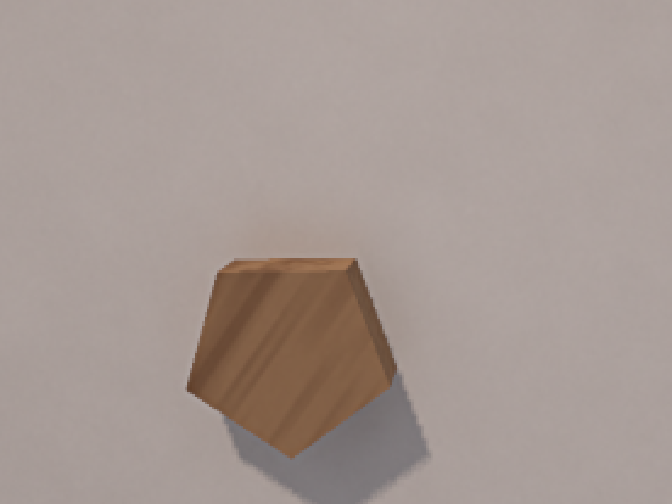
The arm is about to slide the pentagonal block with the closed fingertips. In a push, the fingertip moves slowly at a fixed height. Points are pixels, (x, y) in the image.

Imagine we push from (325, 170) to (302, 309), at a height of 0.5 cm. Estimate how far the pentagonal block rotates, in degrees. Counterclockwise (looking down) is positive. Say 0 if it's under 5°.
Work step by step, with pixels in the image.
In the image, it goes mostly down.
The center of mass is at (292, 347).
The push's line passes through the center of mass.
Pushing down, through the center of mass, slides it with almost no turn.
Answer: 0
